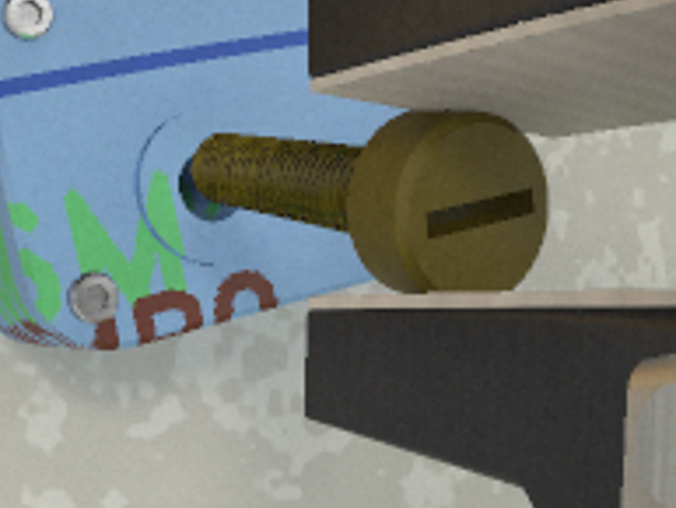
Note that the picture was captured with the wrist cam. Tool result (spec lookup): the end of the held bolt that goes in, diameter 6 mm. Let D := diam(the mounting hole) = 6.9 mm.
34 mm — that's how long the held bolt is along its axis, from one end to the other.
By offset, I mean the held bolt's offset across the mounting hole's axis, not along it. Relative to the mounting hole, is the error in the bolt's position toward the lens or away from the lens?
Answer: Toward the lens
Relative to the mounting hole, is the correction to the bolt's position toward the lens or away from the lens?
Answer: Away from the lens
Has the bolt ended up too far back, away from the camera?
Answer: No
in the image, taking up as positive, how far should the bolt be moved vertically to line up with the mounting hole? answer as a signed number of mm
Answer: -1 mm
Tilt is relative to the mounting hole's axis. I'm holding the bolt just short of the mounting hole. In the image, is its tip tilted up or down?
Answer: Up
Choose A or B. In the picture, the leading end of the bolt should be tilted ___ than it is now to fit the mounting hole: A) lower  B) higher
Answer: A
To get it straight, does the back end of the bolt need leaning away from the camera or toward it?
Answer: Away from the camera
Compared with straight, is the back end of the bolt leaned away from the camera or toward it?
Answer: Toward the camera
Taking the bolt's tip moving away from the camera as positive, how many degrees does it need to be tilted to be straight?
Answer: -3°
